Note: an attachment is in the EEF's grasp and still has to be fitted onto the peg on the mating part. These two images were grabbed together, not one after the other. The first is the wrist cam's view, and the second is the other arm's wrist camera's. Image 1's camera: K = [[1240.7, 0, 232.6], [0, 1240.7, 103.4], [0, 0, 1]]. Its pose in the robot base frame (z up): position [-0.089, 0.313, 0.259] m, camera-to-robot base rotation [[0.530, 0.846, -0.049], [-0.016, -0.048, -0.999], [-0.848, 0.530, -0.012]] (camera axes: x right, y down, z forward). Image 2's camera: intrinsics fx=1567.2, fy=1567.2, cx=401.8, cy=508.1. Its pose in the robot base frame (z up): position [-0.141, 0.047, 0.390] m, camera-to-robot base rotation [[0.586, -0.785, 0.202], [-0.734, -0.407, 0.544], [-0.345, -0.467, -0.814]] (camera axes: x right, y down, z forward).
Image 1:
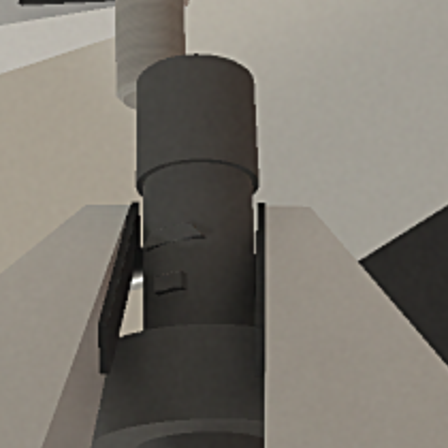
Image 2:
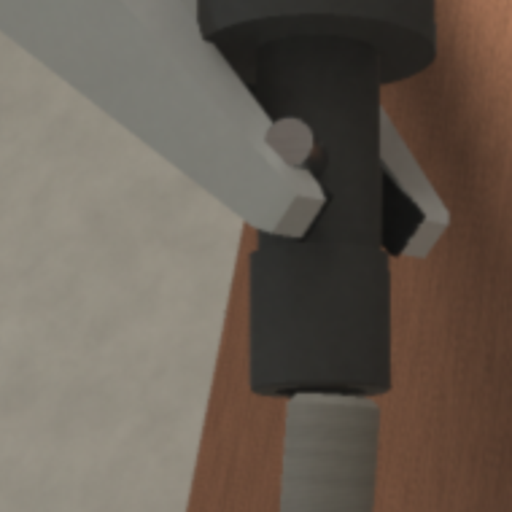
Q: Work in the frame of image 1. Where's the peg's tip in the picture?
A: (151, 100)
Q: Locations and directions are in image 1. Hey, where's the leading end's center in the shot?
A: (195, 82)
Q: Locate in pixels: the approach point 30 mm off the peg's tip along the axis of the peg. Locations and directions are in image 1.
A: (155, 318)
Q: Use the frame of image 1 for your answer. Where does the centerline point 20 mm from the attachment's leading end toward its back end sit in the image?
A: (198, 225)
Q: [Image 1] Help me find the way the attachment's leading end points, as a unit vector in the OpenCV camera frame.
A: [-0.03, -0.88, 0.48]
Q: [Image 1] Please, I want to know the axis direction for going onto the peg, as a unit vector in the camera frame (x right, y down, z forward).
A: [-0.04, -0.92, 0.39]
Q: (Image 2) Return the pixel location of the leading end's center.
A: (320, 391)
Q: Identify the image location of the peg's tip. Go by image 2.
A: (334, 396)
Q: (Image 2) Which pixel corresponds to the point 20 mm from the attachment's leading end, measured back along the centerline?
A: (318, 209)
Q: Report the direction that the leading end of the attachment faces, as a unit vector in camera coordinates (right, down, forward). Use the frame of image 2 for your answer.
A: [0.01, 1.00, -0.04]
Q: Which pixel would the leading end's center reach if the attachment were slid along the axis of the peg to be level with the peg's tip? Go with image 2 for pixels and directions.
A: (320, 399)
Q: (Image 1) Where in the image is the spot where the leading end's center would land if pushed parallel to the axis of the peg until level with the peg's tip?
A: (195, 76)
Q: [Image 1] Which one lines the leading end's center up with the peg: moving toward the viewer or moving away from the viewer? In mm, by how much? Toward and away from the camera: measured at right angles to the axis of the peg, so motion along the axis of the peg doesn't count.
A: away, 7.5 mm
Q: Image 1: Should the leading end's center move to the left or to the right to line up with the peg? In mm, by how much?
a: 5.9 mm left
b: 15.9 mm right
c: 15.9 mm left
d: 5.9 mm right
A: a
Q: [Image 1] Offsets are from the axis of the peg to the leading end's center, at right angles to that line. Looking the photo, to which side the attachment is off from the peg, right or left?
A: Right
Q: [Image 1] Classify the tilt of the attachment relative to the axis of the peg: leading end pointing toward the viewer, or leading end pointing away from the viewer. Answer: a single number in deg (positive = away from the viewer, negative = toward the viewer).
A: 6
